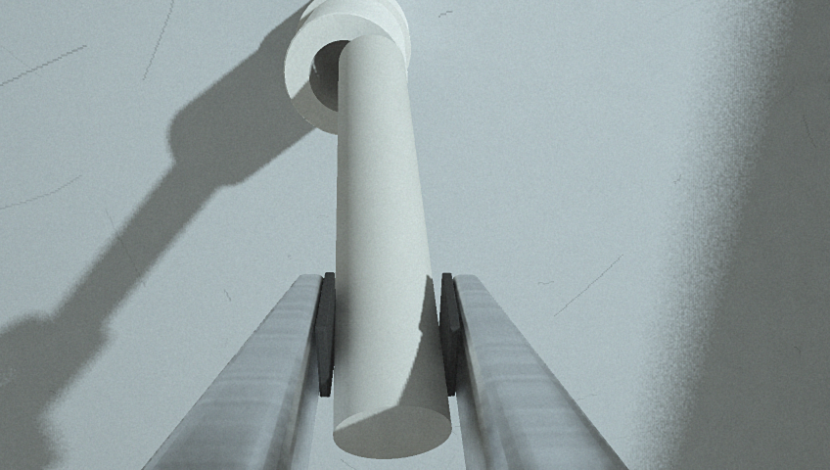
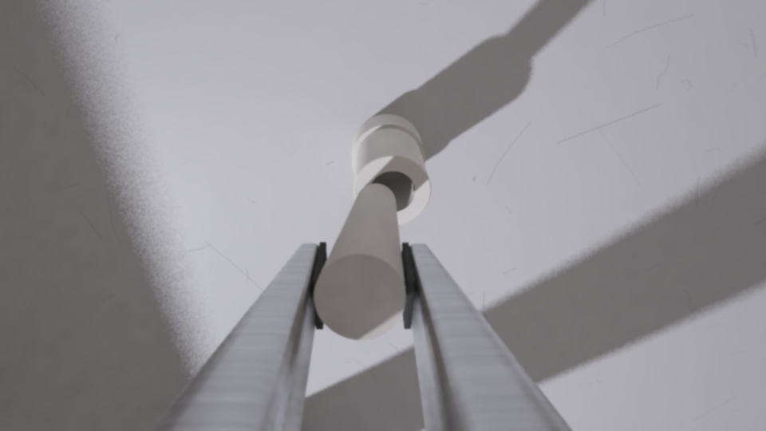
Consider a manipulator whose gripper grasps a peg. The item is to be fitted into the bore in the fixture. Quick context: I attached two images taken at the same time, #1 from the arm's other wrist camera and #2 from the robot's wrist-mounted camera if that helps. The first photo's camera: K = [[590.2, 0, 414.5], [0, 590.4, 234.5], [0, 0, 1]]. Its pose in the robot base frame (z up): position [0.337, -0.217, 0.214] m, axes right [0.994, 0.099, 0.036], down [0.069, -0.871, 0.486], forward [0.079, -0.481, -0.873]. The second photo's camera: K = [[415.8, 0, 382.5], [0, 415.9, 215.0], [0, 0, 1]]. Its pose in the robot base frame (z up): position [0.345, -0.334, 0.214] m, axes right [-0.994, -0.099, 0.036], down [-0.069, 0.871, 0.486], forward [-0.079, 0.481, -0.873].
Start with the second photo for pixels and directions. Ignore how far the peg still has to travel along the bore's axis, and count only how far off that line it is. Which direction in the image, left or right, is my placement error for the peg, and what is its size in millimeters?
Left, 7.5 mm
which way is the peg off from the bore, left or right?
left
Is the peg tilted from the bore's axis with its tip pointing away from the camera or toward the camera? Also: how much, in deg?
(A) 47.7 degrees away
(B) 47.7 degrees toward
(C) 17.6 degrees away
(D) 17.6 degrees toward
C
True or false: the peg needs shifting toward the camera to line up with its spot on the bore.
True
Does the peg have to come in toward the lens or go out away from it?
in
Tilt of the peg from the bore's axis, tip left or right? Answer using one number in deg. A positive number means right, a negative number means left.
1.3
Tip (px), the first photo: (371, 65)
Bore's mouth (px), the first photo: (345, 77)
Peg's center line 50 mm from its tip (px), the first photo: (379, 195)
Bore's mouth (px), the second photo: (392, 192)
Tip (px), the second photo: (375, 203)
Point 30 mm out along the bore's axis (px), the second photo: (397, 228)
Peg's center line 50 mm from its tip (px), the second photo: (370, 232)
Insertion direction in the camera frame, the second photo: [-0.04, -0.49, 0.87]
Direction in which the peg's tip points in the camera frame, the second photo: [0.01, -0.20, 0.98]
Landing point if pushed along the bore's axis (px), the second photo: (375, 200)
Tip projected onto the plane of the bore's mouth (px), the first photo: (372, 62)
